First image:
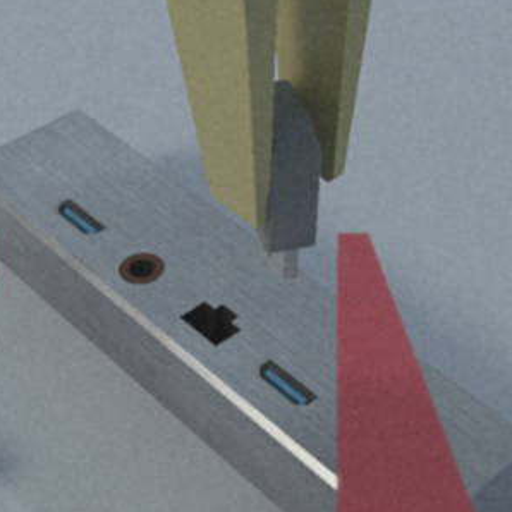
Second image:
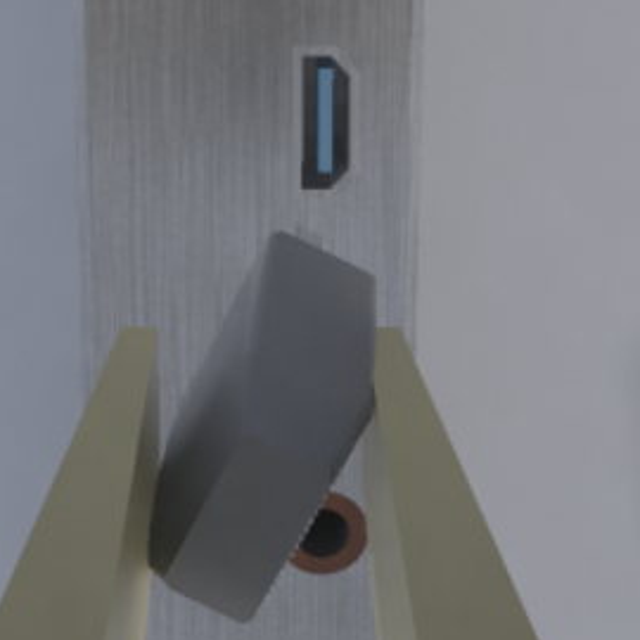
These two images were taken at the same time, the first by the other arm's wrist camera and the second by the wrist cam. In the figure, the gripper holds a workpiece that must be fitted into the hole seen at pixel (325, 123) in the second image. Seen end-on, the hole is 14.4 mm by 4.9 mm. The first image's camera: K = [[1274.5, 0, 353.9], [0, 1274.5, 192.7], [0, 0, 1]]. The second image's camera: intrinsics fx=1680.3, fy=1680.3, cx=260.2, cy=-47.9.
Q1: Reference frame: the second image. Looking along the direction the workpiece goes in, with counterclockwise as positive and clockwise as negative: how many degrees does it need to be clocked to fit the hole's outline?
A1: 26.2°

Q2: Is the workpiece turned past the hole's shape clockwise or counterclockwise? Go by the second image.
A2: clockwise

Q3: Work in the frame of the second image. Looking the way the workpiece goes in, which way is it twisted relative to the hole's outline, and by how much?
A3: Clockwise, 26.2°

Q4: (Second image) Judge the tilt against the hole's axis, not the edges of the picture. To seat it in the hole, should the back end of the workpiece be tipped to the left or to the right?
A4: right

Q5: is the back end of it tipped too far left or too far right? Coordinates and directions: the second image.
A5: left

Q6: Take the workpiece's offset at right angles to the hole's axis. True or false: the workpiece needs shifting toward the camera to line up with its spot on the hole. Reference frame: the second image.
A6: True

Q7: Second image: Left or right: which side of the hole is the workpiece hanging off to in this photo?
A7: left

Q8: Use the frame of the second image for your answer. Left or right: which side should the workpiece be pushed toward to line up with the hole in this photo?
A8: right
